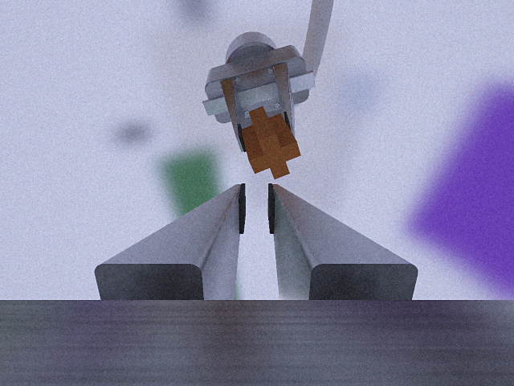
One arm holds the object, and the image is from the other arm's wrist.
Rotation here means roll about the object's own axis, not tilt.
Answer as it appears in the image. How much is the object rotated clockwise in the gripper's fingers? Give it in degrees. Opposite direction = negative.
-6
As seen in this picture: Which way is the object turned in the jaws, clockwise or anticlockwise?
Anticlockwise
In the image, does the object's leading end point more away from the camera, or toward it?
Toward
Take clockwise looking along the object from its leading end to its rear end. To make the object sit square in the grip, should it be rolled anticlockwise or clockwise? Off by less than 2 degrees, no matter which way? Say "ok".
Clockwise
